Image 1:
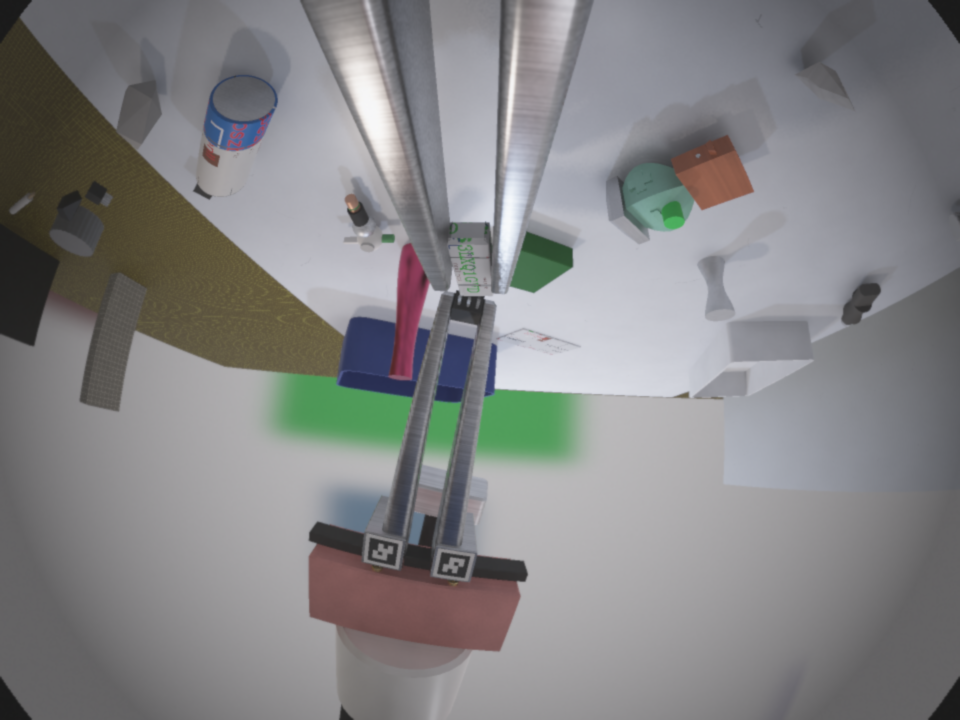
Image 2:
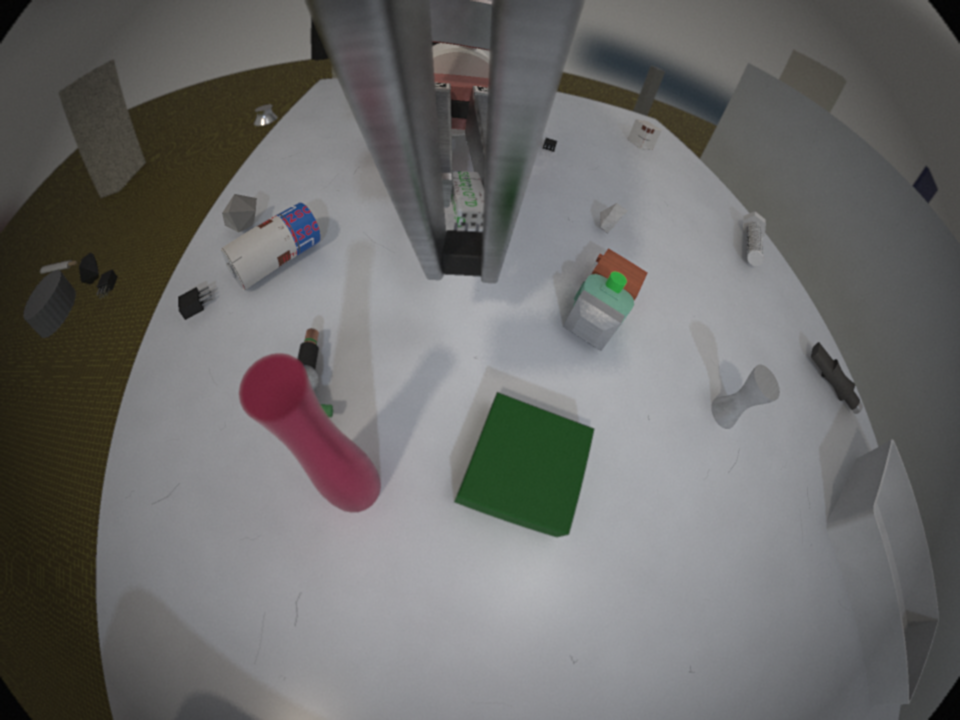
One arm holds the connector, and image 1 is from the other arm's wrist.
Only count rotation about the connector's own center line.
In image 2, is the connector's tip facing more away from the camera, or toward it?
away

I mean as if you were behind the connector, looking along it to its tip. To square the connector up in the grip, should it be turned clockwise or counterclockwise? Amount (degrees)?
0 deg
